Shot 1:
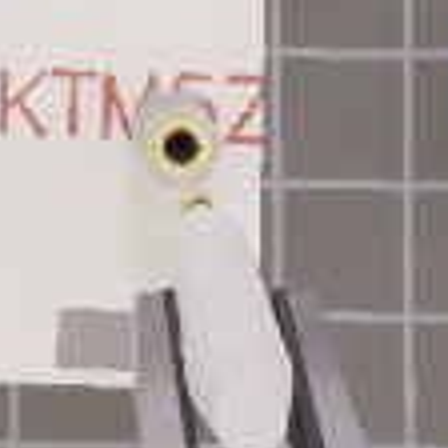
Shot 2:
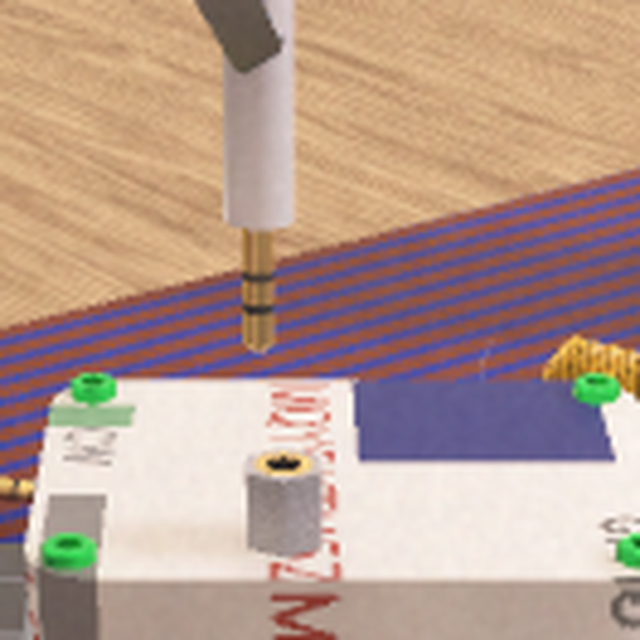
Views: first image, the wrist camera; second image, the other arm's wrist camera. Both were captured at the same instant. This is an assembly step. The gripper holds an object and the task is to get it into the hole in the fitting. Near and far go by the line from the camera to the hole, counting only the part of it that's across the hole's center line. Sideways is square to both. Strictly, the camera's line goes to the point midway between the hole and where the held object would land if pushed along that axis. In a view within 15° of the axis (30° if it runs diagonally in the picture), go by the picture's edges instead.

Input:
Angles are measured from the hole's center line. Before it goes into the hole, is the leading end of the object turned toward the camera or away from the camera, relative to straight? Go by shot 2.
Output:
toward
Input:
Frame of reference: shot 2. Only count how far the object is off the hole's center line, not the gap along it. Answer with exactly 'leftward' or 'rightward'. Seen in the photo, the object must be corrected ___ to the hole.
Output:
rightward
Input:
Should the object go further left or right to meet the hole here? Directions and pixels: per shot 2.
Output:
right
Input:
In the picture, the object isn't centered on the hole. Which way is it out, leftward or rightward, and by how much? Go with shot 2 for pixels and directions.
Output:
Leftward, 2.8 mm
